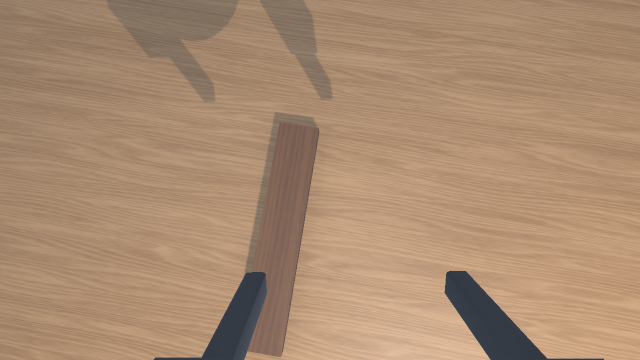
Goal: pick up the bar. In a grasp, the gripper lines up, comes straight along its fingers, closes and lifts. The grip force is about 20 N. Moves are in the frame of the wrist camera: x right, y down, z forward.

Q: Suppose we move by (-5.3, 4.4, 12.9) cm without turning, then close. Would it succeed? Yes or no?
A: Yes

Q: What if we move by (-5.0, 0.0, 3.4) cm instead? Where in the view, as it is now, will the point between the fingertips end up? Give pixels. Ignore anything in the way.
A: (269, 263)

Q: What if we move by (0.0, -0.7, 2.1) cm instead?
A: (350, 258)

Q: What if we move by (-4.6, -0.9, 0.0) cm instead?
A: (263, 265)

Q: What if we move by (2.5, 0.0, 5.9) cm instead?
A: (379, 252)

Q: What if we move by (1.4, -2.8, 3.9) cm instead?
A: (368, 217)

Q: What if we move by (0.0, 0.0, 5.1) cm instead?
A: (345, 255)

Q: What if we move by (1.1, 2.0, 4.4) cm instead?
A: (363, 289)

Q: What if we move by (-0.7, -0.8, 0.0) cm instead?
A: (340, 267)
